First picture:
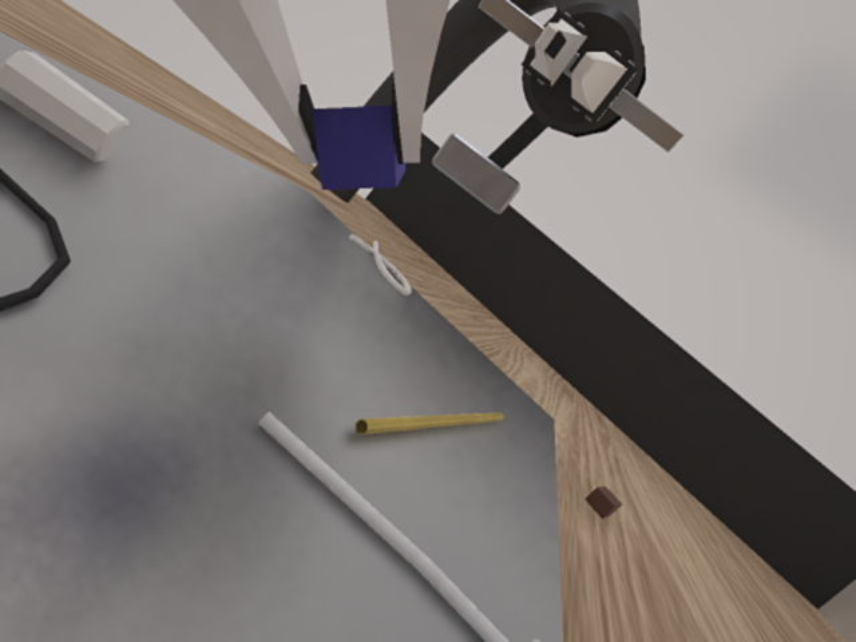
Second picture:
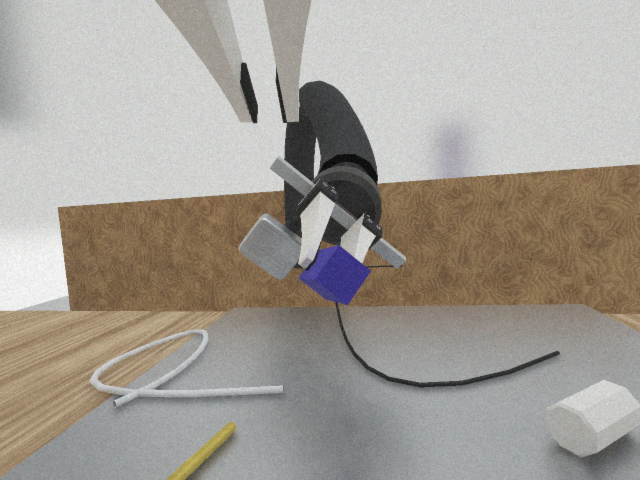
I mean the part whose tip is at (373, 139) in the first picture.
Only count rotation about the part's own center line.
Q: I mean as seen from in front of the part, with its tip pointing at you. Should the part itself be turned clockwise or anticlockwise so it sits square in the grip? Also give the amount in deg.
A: Anticlockwise, 2°
